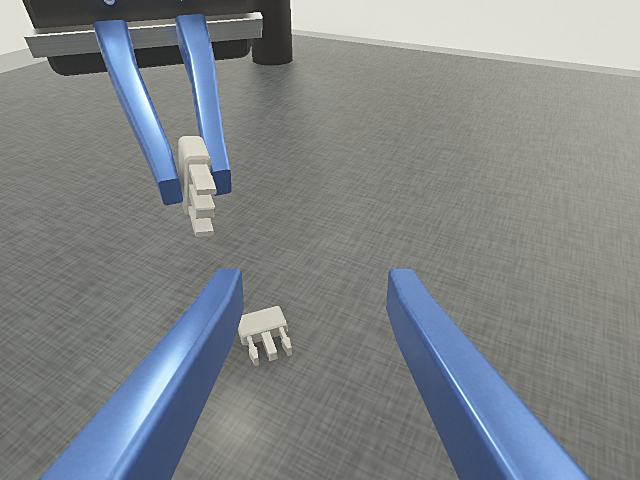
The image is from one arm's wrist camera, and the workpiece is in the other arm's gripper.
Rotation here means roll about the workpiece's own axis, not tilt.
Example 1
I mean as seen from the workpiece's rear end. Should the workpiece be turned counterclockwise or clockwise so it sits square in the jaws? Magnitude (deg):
Clockwise, 10 degrees
